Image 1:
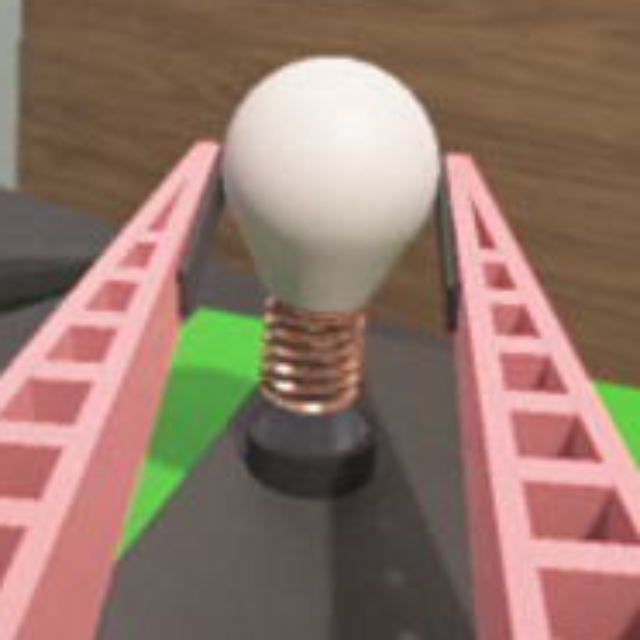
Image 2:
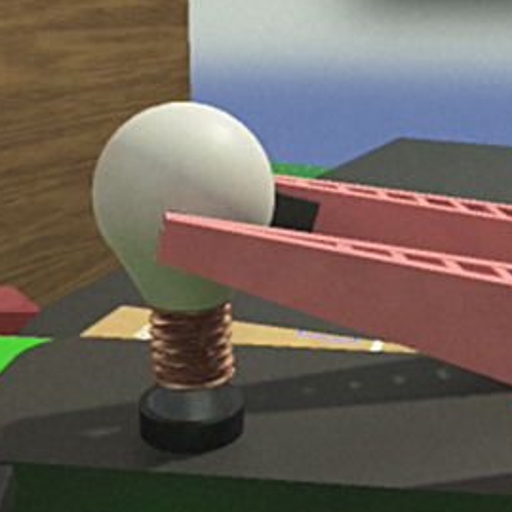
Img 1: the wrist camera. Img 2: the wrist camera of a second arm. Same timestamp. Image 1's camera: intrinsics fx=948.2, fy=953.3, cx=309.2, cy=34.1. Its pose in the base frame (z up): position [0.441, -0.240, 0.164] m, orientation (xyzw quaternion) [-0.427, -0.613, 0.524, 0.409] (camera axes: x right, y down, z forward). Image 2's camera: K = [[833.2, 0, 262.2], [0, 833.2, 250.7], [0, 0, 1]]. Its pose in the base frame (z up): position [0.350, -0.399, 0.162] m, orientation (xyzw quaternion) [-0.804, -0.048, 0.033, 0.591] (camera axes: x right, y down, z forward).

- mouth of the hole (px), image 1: [312, 424]
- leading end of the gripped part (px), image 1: [307, 390]
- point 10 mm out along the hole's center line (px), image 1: [316, 354]
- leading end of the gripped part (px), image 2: [192, 375]
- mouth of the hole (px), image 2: [191, 399]
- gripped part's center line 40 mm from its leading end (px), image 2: [181, 137]
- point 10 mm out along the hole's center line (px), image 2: [190, 345]
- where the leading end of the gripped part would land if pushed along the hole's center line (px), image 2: [193, 402]
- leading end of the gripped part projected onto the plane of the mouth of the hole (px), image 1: [305, 424]
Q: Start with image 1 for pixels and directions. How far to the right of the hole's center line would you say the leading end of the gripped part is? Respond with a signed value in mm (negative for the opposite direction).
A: -1.0
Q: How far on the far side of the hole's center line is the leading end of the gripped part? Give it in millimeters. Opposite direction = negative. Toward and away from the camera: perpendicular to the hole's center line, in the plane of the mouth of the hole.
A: -0.3
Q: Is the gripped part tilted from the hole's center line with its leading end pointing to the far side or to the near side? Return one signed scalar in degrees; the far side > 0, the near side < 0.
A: -1
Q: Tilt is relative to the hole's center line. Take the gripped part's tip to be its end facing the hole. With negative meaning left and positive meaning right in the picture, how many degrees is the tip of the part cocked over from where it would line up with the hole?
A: -3°
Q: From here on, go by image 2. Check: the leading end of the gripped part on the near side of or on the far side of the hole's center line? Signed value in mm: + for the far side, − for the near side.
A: -1.0
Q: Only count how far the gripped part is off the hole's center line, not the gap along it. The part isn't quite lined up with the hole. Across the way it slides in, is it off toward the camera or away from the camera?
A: toward
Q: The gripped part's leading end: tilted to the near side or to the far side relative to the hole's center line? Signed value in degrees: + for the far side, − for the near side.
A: -2
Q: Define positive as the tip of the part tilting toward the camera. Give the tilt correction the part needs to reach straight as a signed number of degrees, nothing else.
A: -2
